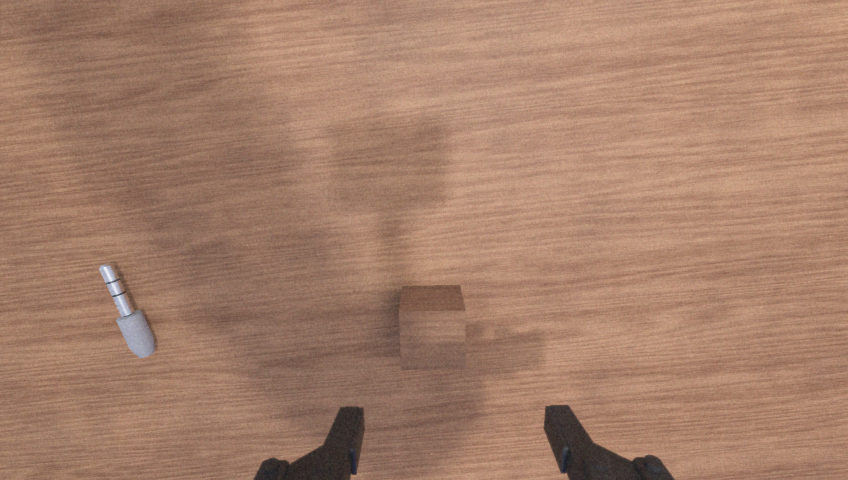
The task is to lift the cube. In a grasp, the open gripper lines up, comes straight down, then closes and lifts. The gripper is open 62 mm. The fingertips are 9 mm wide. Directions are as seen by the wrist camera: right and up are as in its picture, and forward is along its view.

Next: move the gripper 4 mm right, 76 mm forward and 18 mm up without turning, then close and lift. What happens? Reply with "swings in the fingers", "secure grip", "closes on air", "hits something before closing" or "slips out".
secure grip

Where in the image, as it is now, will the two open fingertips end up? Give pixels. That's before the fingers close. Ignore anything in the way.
(391, 322) and (509, 321)

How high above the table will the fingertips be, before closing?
14 mm
